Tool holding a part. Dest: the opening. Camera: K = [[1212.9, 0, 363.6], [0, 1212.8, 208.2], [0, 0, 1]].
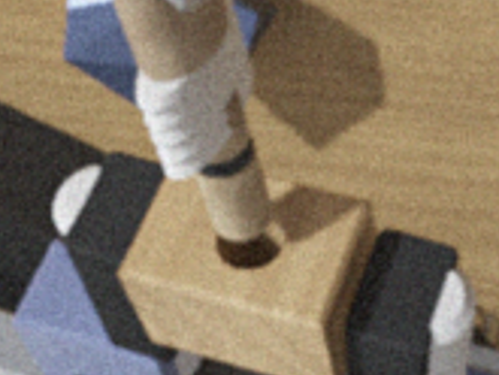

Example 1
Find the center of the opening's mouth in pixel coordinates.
x=250, y=239

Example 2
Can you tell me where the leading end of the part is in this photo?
x=244, y=217

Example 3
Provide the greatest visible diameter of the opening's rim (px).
69 px

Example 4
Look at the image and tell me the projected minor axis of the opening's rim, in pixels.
58 px

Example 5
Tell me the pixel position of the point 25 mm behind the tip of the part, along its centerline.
x=182, y=35

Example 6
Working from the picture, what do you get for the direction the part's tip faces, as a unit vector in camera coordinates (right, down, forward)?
[0.13, 0.62, 0.77]

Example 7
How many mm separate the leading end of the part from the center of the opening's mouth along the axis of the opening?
4 mm

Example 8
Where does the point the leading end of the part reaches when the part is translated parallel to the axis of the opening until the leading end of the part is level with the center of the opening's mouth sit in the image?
x=250, y=238

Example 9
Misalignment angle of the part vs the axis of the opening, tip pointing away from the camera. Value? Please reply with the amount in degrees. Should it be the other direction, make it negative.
-9

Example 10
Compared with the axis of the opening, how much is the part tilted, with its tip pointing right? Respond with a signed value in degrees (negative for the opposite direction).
1

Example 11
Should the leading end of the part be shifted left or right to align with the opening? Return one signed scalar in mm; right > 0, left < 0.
0

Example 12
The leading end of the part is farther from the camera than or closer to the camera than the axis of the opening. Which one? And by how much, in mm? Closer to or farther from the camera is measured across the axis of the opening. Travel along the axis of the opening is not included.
0 mm

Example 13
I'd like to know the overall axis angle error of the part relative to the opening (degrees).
9°
